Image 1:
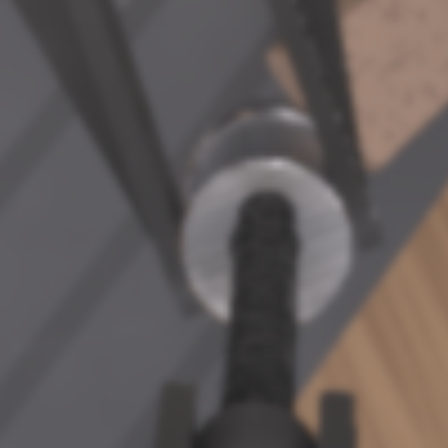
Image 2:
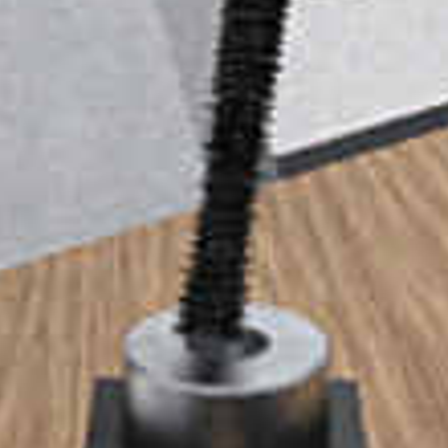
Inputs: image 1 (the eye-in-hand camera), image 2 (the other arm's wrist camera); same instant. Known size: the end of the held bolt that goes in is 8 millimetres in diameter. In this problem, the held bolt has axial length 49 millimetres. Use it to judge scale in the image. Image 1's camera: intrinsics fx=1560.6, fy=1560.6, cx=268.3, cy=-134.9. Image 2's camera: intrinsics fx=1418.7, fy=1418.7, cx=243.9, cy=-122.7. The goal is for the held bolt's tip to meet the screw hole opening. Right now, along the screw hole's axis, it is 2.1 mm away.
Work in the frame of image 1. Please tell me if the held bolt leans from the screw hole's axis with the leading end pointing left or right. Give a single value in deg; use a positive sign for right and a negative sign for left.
1

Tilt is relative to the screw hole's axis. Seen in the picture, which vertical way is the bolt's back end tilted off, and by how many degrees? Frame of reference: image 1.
Down, 20°

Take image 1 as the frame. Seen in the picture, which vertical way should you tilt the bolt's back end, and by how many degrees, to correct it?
Up, 20°

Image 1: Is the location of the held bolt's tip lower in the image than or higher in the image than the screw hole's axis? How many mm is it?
4.4 mm higher

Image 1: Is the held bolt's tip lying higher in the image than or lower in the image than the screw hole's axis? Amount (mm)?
4.4 mm higher
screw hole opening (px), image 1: (264, 246)
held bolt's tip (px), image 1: (267, 215)
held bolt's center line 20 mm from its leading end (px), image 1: (262, 313)
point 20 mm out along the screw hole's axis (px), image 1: (262, 289)
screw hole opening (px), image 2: (226, 342)
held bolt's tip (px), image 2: (208, 338)
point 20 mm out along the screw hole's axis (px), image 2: (228, 157)
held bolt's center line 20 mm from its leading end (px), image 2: (236, 142)
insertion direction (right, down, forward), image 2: [-0.01, 0.99, 0.10]
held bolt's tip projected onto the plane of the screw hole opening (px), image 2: (207, 358)
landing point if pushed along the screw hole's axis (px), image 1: (267, 211)

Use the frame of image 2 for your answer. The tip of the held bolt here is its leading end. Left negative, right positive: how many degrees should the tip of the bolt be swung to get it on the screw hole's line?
8°

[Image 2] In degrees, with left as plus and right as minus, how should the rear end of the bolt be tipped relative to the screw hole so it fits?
+8°
